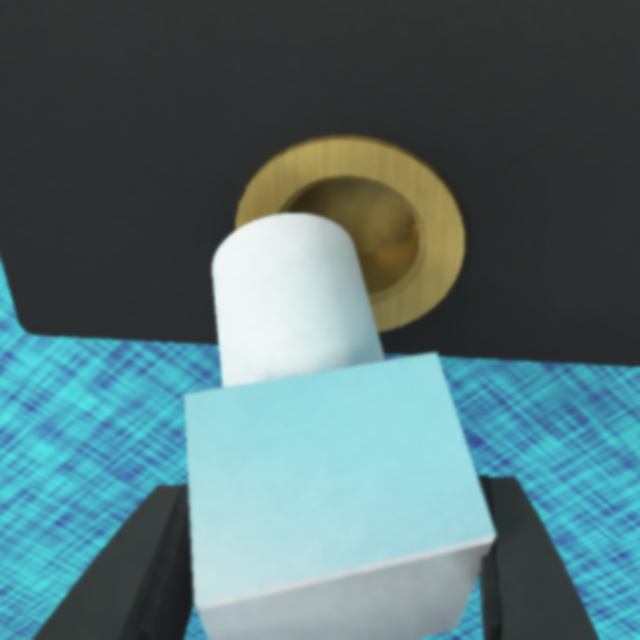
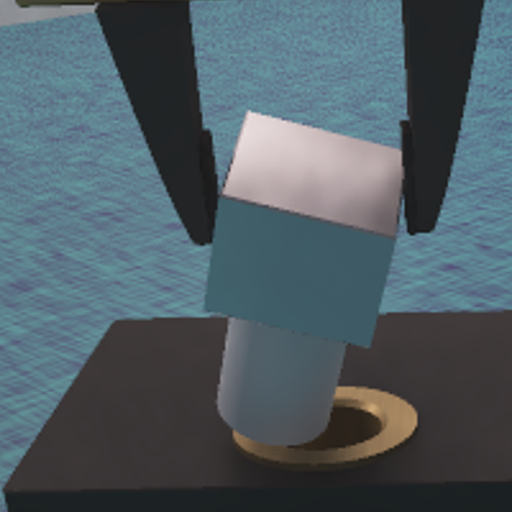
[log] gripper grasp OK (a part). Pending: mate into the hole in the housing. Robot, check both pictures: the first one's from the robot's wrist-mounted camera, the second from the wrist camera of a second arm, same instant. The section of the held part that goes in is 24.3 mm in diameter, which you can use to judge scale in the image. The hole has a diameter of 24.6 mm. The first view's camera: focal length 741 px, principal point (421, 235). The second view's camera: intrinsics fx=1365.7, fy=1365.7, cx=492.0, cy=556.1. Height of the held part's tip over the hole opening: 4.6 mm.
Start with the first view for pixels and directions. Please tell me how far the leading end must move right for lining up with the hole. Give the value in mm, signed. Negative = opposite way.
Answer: 10
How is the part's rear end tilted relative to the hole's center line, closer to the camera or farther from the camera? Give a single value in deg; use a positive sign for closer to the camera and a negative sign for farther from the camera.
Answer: -12
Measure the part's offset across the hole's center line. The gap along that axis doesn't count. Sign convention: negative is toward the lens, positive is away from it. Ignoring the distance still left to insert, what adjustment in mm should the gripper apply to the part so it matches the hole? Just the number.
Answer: -4
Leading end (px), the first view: (285, 264)
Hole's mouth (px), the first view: (350, 244)
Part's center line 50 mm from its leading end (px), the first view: (337, 553)
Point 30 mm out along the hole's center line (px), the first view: (331, 357)
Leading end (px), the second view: (273, 408)
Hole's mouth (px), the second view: (325, 423)
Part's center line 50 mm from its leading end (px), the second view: (312, 209)
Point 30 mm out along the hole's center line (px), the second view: (313, 291)
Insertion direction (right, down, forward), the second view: [0.02, 0.86, 0.50]
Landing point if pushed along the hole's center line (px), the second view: (275, 427)
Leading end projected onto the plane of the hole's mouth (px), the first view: (290, 249)
